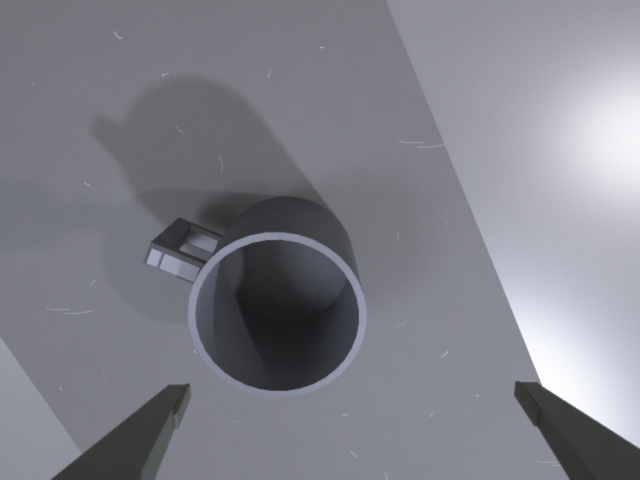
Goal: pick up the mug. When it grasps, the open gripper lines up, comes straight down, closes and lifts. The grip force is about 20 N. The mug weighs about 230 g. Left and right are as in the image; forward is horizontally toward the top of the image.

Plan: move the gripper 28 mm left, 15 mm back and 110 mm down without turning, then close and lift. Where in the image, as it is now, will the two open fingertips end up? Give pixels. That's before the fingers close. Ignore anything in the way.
(188, 297) and (377, 296)

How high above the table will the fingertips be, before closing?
72 mm

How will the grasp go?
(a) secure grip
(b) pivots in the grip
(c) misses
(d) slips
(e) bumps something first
a
